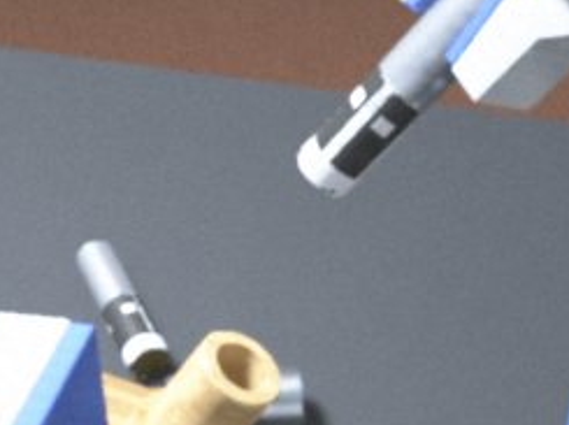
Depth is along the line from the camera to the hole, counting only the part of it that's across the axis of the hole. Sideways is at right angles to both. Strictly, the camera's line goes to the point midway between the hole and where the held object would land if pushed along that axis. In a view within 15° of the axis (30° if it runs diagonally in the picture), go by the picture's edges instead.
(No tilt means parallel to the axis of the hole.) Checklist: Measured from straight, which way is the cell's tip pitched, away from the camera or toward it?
The tip is pitched 5° toward the camera.

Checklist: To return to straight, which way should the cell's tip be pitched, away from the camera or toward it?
The tip should be pitched 5° away from the camera.

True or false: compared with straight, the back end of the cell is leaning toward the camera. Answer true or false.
false

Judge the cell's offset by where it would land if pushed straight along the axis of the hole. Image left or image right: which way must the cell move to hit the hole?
Image right

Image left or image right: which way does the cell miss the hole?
Image left

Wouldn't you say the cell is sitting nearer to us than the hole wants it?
No

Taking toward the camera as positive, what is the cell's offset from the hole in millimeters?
-16.7 mm

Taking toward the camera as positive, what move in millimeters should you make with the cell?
16.7 mm

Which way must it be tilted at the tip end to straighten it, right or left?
right

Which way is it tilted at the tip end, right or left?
left

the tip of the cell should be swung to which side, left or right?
right
